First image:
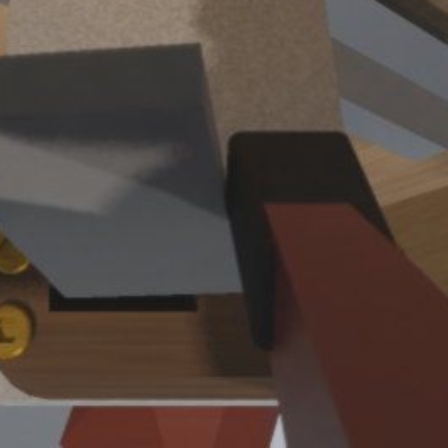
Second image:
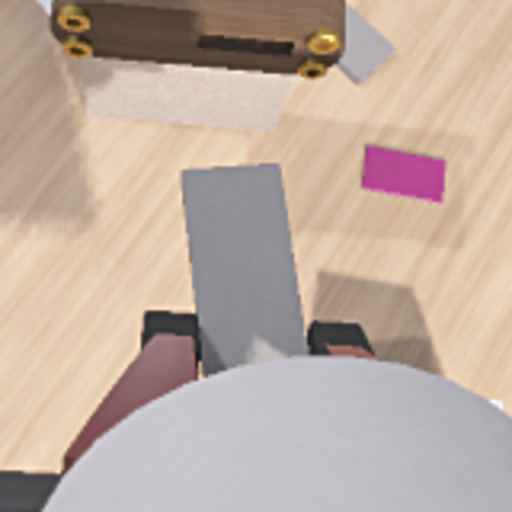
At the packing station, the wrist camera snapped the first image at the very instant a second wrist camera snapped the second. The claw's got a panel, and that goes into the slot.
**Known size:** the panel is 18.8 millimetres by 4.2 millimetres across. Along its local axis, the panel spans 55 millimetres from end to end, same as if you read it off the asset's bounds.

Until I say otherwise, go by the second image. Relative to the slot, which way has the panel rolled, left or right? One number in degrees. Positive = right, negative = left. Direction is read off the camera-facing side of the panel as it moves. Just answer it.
0

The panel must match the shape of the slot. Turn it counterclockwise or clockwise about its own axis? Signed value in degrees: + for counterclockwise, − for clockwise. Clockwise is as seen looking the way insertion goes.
0

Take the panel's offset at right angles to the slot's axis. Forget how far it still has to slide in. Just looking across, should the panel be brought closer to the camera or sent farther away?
farther away

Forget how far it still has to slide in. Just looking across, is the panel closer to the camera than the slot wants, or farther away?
closer

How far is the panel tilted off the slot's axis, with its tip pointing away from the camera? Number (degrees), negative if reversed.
-1
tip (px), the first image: (153, 274)
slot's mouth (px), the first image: (123, 290)
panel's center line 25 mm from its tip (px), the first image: (119, 212)
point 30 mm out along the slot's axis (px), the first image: (127, 235)
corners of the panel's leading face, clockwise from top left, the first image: (67, 256), (239, 250), (243, 292), (66, 298)
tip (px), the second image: (229, 170)
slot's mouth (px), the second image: (245, 45)
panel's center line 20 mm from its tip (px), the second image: (242, 270)
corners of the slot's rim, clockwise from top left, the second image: (198, 33), (295, 42), (290, 56), (196, 48)
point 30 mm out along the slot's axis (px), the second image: (240, 178)
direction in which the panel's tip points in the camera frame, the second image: [-0.12, -0.95, 0.29]
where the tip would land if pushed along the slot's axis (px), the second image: (235, 33)
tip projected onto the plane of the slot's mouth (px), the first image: (143, 323)
